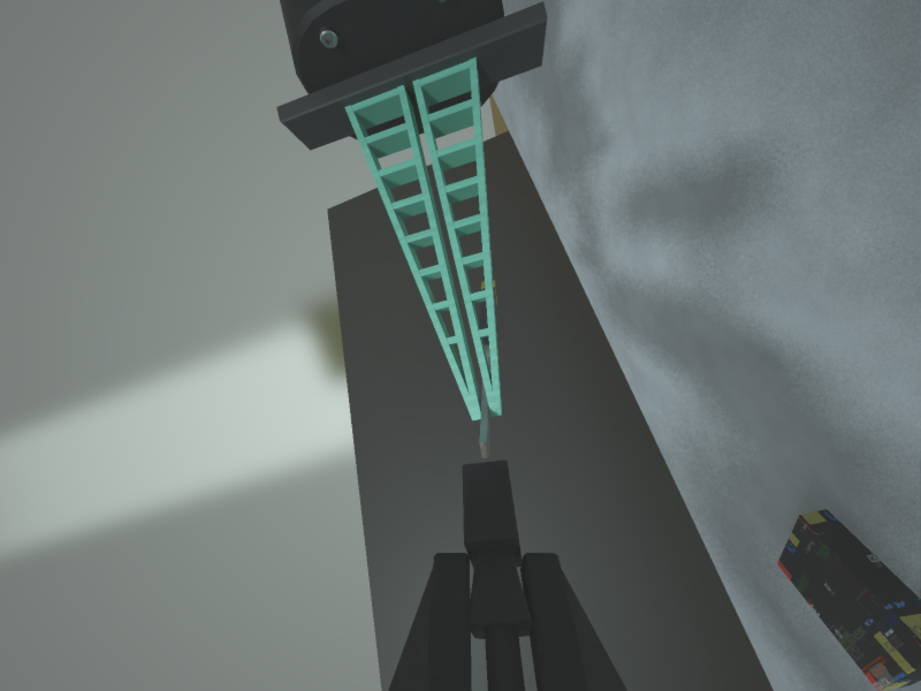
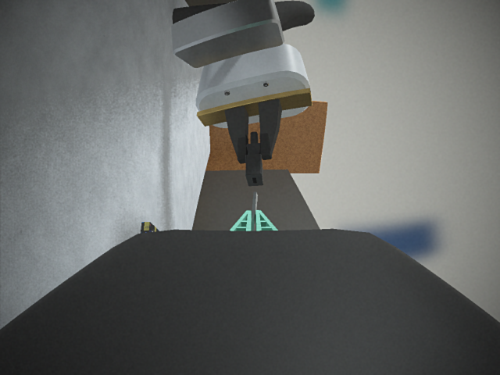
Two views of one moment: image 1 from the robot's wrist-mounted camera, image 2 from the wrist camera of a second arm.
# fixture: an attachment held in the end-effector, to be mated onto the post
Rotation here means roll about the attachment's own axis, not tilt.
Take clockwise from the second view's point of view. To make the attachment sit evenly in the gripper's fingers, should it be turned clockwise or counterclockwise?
Counterclockwise
